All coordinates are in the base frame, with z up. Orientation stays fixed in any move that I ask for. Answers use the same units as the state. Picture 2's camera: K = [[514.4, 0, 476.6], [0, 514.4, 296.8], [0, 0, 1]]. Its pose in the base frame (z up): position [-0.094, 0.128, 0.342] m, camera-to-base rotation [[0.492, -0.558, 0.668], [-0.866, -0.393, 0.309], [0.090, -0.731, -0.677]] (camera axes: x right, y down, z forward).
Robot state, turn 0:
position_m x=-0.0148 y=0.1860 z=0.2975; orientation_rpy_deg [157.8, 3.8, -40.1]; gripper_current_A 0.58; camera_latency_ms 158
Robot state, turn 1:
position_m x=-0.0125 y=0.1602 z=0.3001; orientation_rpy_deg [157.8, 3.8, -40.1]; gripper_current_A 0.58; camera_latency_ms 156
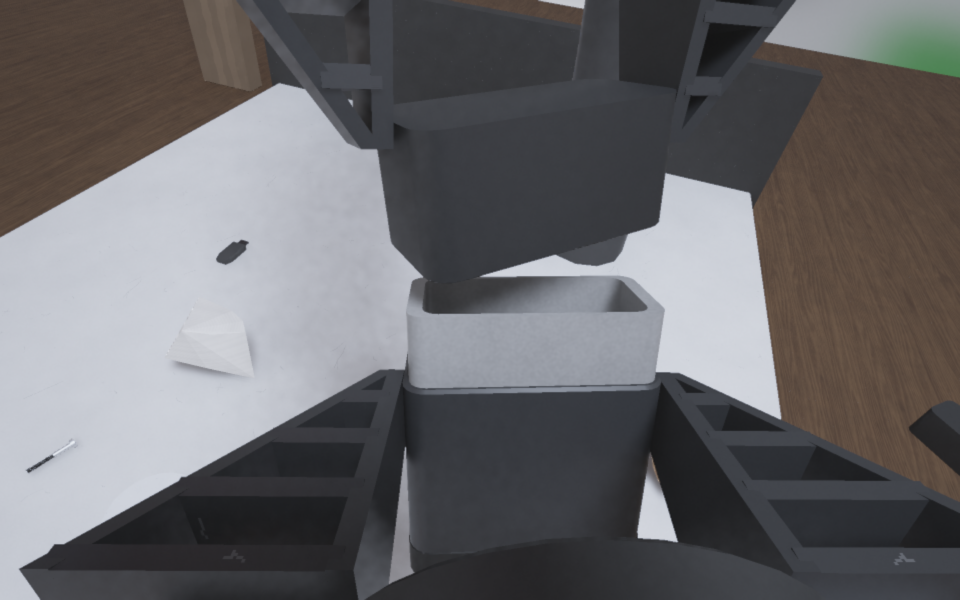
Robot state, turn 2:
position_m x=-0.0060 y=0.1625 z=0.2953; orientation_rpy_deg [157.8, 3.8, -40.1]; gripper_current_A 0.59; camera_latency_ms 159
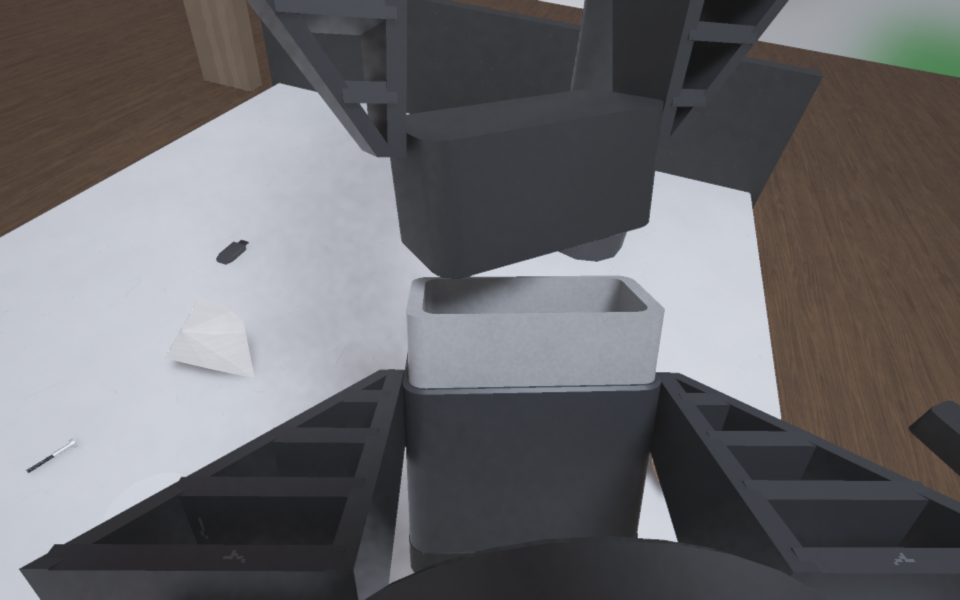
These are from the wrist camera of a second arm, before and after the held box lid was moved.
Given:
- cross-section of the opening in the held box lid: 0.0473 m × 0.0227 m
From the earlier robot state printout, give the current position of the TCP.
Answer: x=-0.0060 y=0.1625 z=0.2953
